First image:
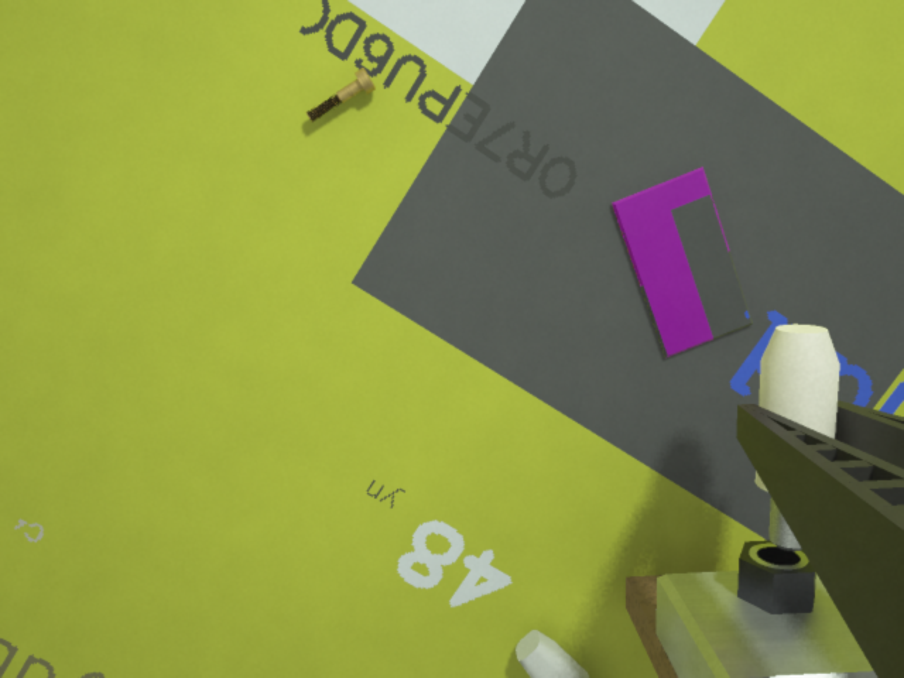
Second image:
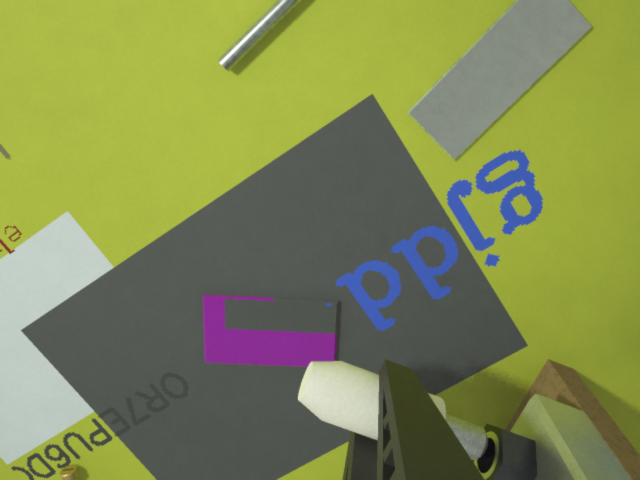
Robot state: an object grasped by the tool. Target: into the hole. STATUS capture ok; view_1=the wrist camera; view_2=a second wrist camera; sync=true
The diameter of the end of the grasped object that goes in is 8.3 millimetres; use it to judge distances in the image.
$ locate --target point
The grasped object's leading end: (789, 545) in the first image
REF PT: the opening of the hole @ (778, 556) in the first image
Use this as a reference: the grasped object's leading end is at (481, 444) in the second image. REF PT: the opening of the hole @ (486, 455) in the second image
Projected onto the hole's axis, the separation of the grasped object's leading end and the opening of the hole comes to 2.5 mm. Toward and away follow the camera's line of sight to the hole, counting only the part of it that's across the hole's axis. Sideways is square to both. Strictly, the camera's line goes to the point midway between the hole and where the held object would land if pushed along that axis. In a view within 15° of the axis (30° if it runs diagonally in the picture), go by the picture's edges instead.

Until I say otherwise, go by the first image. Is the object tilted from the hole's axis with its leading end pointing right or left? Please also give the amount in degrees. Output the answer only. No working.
0°
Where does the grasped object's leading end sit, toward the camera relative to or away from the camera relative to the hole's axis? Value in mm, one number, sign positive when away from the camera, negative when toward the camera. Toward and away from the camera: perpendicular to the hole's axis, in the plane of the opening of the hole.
1.2
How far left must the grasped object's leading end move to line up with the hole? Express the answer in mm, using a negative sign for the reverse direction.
2.0
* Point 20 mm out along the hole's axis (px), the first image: (783, 469)
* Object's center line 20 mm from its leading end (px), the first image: (794, 458)
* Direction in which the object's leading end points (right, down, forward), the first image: [0.03, 0.98, 0.20]
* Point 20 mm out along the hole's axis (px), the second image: (414, 429)
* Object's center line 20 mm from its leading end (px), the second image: (409, 418)
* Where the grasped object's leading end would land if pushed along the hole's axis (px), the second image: (490, 447)
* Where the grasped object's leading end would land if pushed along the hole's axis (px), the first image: (788, 555)
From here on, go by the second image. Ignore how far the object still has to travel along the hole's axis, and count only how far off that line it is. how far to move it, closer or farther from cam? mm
farther, 1.1 mm
